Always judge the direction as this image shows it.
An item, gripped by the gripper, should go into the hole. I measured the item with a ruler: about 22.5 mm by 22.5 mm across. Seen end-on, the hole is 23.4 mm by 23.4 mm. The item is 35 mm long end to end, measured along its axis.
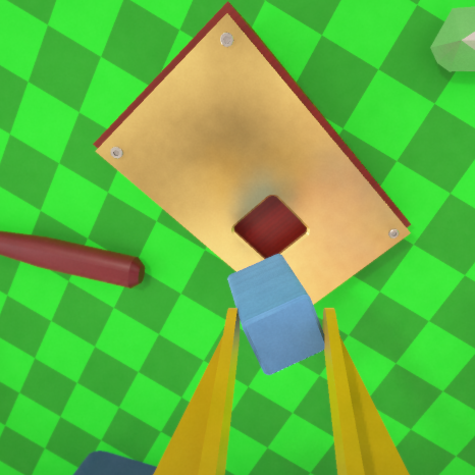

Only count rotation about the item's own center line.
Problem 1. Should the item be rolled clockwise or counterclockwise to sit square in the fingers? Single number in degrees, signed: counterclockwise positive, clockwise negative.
-20
